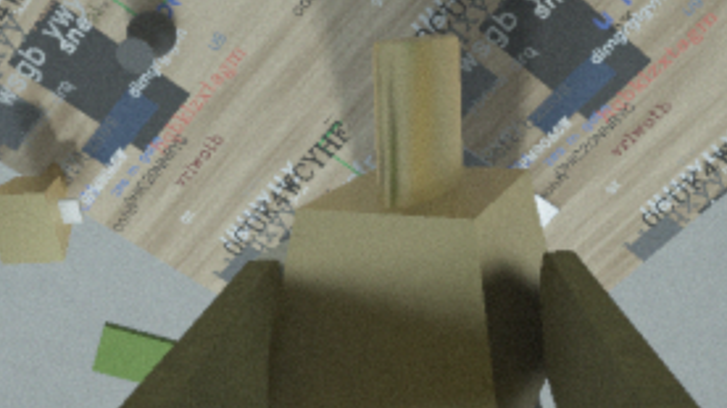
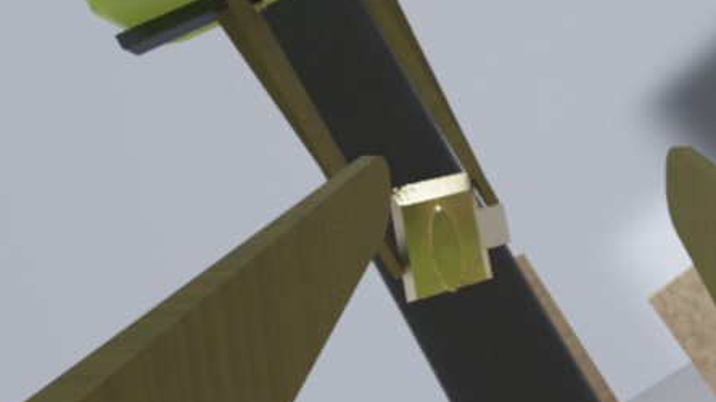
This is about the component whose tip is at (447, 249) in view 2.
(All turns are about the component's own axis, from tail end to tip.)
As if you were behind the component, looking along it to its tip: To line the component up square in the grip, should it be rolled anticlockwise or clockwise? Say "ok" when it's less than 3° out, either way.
clockwise
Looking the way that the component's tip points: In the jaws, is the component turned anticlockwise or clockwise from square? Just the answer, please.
anticlockwise
